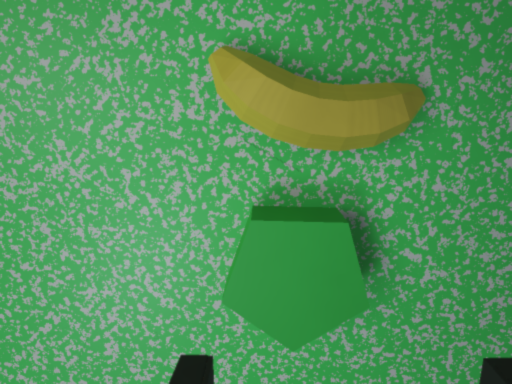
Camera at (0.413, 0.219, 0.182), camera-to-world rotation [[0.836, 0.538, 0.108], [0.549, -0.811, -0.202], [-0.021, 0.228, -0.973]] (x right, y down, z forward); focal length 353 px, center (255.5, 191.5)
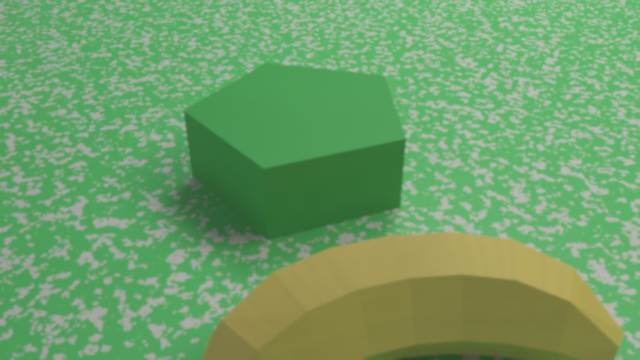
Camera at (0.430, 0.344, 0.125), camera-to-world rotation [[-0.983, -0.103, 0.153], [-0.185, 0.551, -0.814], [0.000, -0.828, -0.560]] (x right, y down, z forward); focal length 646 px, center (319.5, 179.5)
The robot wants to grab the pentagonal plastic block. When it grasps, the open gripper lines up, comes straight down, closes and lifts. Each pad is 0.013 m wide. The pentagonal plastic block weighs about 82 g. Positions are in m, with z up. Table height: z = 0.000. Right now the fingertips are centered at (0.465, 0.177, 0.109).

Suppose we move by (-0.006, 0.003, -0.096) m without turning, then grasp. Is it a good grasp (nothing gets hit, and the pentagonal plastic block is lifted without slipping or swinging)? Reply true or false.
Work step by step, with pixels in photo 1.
Open fingertips: (233, 225) and (360, 226)
Their height above the table: 0.013 m
Way in: clear.
The fingers overlap it by 0.013 m from their tips.
Width at the pads: 0.052 m
Once gripped, the pads press on it about 20° from head-on.
Weight: about 82 g
Center of mass: (294, 270), 0.025 m horizontally from the middle of where it's gripped
The pads can hold that.
Answer: true

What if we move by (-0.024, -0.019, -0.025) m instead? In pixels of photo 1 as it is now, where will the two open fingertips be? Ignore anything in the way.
(127, 325) and (330, 327)

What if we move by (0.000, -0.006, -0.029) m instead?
(215, 326) and (413, 327)
